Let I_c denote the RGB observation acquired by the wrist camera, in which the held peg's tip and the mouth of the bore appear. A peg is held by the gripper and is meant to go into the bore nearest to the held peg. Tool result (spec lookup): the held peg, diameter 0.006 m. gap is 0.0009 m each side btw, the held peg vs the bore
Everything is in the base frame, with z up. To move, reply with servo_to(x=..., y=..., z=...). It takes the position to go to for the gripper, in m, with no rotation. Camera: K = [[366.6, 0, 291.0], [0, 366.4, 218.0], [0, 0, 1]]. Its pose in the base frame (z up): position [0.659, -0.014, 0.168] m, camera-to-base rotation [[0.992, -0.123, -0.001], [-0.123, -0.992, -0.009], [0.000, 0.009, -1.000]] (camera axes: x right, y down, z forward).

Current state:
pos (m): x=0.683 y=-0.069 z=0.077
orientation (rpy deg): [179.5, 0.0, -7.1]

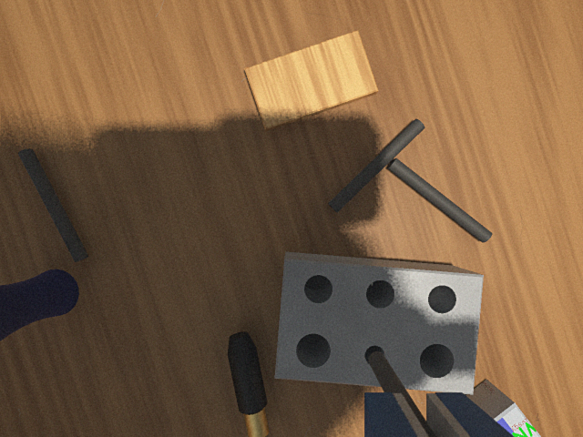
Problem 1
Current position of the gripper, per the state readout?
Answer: x=0.683 y=-0.069 z=0.077
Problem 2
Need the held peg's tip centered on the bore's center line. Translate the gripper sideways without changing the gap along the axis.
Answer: servo_to(x=0.685, y=-0.073, z=0.077)
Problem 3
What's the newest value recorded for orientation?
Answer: [179.5, 0.0, -7.1]
